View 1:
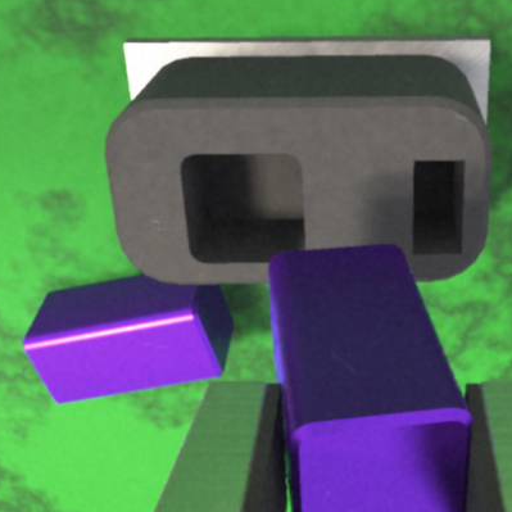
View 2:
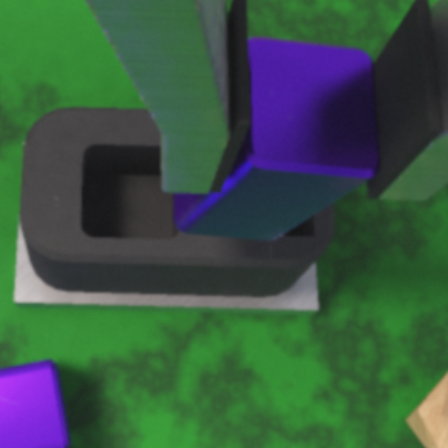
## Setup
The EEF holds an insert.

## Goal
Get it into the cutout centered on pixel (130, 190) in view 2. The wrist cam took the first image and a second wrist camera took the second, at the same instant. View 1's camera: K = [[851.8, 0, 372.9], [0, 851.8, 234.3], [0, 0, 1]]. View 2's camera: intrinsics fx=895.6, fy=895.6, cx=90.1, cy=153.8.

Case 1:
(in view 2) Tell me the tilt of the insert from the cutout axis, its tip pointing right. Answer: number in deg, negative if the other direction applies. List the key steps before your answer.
Tip at (226, 184)
30 mm back along its center line: (278, 137)
If it were straight, that would be at (250, 130)
The difference has a component of 28.6 px right
At about 5.63 px/mm, that's 28.6 / 5.63 = 5.1 mm
Its rear end leans asin(5.1 / 30) = 10° that way, so its tip points left
Answer: -10

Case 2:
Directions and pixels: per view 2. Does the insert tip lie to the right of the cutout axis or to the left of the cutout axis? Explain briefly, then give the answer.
Tip at (226, 184), cutout at (130, 190)
Gap along the axis ≈ 25.4 mm
Pushed straight in, it lands at (211, 219)
Its miss has a component of 85.6 px right
Scale that way ≈ 4.2 px/mm
Offset = 85.6 / 4.2 = 20.4 mm
Answer: right

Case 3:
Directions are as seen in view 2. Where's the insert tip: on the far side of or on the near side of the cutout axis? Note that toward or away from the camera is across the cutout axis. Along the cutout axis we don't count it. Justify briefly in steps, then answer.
View 2: tip at (226, 184), cutout at (130, 190)
View 1: tip at (337, 303), cutout at (244, 210)
Let g be the gap along the axis, d the offset away from view 2's camera, and s the offset to the right in view 2
s ≈ 20.4 mm
In view 2 it looks 3.9 mm out along the axis: 0.32 g + 0.94 d - 0.14 s = 3.9
In view 1 it looks 10.3 mm out along the axis: 0.43 g - 0.9 d - 0.1 s = 10.3
Solving: g = 25.5 mm, d = -1.5 mm
Answer: near side

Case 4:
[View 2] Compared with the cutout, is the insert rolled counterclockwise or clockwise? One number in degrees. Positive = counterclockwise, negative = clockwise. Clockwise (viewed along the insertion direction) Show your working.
Across its tip, its midline runs from (178, 180) to (274, 189)
Matched to the cutout, that would run from (178, 180) to (274, 188)
So it's rolled about 1° clockwise
Answer: -1

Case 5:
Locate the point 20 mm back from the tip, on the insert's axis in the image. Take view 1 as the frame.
(353, 370)

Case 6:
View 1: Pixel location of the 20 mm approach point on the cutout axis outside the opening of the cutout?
(228, 255)

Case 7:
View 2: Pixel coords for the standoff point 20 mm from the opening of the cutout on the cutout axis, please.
(134, 161)

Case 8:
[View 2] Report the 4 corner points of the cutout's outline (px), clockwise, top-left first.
(83, 143), (179, 146), (180, 239), (80, 237)

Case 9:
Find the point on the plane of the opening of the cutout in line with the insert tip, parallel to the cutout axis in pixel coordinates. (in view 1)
(342, 239)
